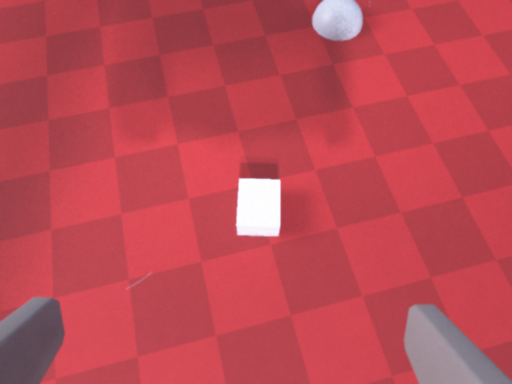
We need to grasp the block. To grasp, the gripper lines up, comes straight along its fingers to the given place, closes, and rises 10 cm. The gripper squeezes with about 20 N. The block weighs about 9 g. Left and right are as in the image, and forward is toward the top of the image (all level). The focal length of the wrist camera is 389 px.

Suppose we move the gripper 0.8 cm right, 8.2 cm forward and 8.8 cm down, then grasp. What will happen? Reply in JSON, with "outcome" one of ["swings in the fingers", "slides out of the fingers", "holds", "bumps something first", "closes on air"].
{"outcome": "holds"}

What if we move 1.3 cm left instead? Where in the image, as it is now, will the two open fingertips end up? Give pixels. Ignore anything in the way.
(16, 316) and (360, 323)
